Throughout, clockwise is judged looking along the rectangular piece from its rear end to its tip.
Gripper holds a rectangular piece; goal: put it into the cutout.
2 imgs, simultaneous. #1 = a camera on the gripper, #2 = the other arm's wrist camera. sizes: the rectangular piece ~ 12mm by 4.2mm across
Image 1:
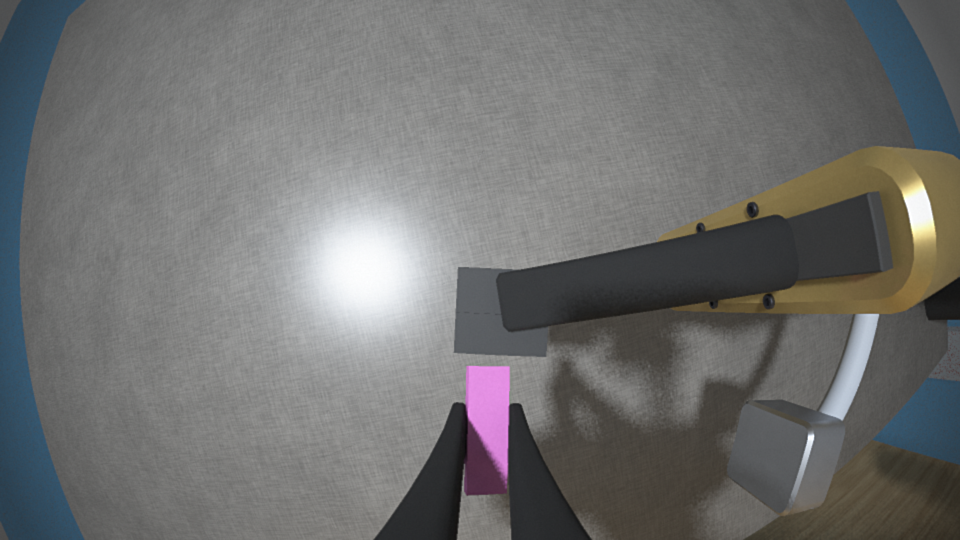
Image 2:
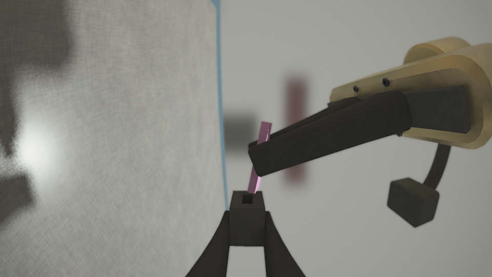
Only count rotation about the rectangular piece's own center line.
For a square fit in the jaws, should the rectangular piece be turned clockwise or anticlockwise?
anticlockwise
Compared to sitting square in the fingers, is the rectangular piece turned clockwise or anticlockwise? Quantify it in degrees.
clockwise, 14°
